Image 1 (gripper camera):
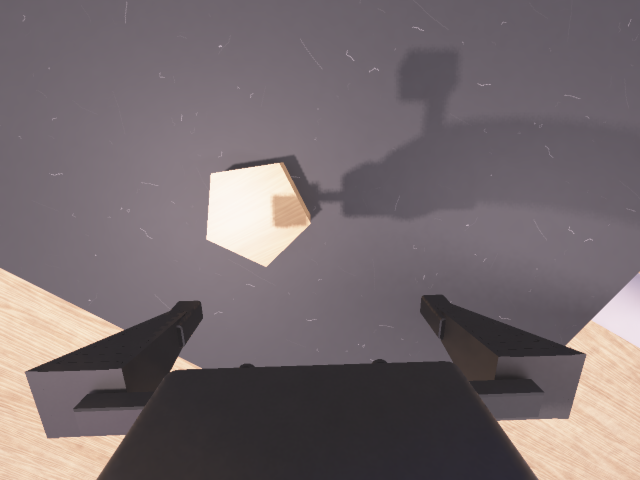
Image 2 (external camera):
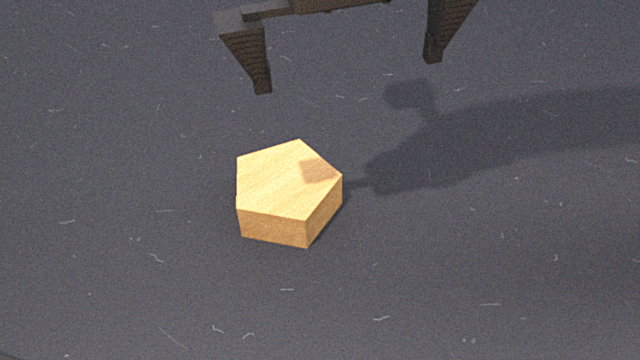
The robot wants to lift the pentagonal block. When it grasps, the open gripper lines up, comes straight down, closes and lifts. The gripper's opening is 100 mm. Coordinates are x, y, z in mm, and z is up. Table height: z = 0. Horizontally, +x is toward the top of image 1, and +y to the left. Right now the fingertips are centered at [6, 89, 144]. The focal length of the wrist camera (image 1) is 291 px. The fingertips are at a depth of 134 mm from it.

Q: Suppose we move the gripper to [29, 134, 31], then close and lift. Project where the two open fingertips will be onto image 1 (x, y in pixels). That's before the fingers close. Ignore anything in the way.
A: [192, 213] and [317, 211]

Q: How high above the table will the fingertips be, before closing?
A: 31 mm

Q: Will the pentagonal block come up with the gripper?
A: Yes.

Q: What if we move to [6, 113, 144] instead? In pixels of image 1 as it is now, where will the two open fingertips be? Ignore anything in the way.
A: [148, 310] and [368, 305]

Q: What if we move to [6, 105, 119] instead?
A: [188, 287] and [374, 282]

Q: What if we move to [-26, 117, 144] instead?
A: [152, 369] and [359, 363]

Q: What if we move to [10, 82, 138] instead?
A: [221, 294] and [432, 289]
